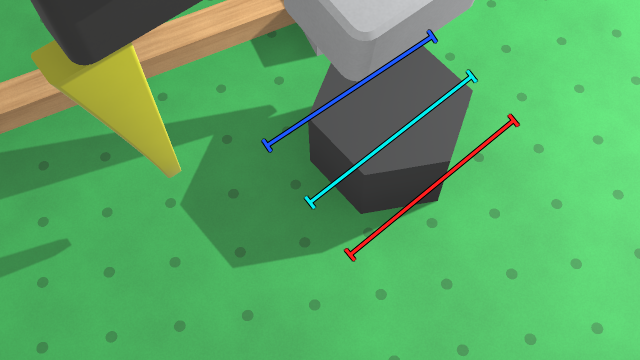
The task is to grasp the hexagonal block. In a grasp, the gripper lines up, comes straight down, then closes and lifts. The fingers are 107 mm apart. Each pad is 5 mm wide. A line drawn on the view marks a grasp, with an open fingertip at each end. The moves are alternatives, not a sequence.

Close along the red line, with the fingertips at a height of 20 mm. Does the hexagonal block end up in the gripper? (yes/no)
no

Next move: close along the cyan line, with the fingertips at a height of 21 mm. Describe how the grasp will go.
It's held firmly, and lifts cleanly.
